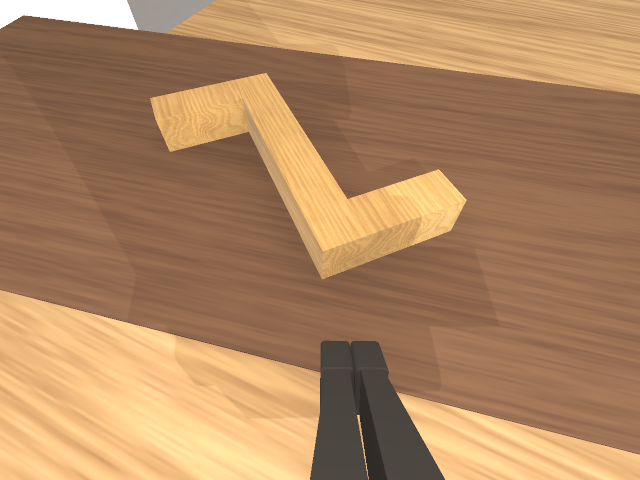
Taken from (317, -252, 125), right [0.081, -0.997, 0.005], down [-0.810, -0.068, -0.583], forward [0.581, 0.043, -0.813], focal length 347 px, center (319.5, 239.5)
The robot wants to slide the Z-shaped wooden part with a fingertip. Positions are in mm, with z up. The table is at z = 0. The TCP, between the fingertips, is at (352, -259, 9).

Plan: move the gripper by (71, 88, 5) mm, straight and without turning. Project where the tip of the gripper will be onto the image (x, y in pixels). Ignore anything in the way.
(158, 180)

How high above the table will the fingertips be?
14 mm

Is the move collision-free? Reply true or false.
true

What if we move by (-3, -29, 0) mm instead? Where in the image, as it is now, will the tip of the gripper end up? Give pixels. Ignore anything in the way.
(438, 378)

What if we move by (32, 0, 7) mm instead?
(353, 266)

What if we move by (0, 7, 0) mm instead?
(327, 359)

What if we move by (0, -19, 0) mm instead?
(406, 366)
